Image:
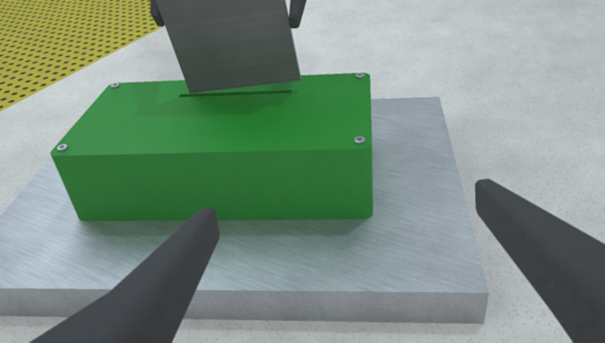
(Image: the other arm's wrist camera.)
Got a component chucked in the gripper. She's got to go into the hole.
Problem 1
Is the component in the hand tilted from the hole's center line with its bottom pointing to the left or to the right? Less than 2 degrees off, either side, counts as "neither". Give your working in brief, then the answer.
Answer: Bottom at (244, 85)
30 mm back along its center line: (229, 33)
If it were straight, that would be at (235, 31)
The difference has a component of 6.1 px to the left
At about 2.02 px/mm, that's 6.1 / 2.02 = 3.0 mm
Its top leans asin(3.0 / 30) = 6° that way, so its bottom points to the right
Final answer: Right

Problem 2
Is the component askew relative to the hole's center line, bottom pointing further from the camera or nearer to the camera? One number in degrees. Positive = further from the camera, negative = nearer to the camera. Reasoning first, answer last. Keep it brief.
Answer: Bottom at (244, 85)
30 mm back along its center line: (229, 33)
If it were straight, that would be at (235, 31)
The difference has a component of 1.2 px nearer to the camera
At about 0.7 px/mm, that's 1.2 / 0.7 = 1.7 mm
Its top leans asin(1.7 / 30) = 3° that way, so its bottom points further from the camera
Final answer: +3

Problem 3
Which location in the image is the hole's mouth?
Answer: (234, 93)

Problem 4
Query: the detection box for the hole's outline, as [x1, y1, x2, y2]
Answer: [178, 90, 291, 97]

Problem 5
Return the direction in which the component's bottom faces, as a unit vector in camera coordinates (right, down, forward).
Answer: [0.17, 0.76, 0.63]

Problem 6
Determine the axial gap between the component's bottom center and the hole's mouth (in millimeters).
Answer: 3.6

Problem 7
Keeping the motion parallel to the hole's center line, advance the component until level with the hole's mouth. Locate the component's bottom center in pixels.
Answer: (245, 91)
